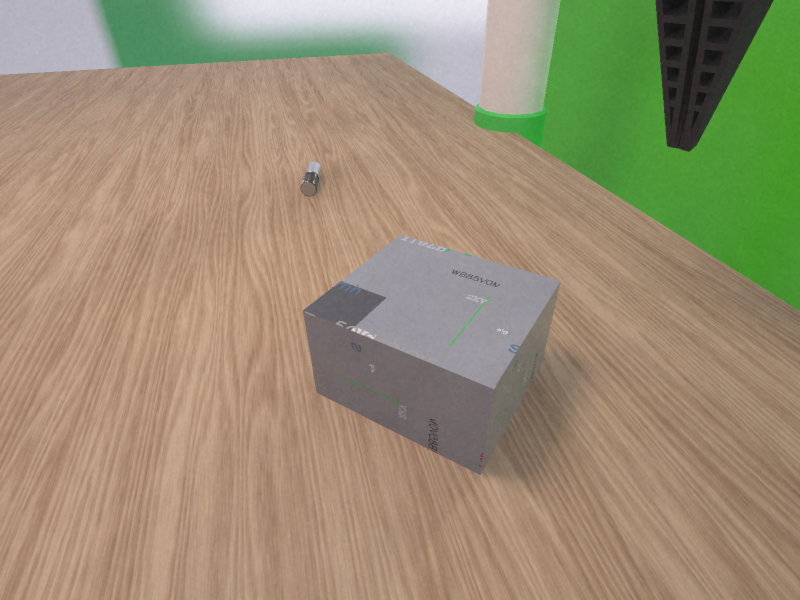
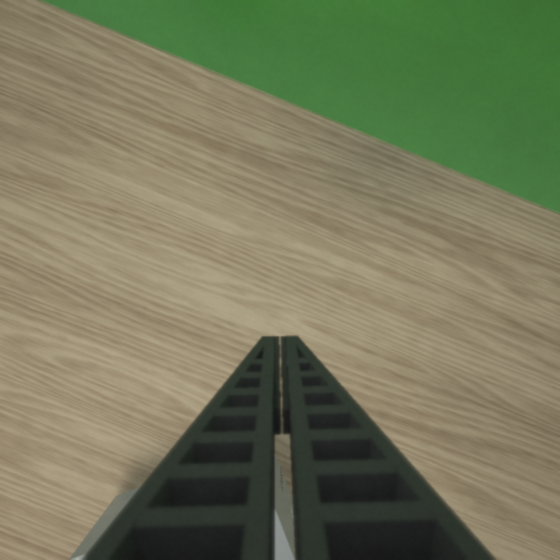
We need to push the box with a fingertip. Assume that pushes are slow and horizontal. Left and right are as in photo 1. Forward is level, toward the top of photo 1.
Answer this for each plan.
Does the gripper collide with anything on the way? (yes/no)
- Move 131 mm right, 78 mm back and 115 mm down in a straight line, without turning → yes
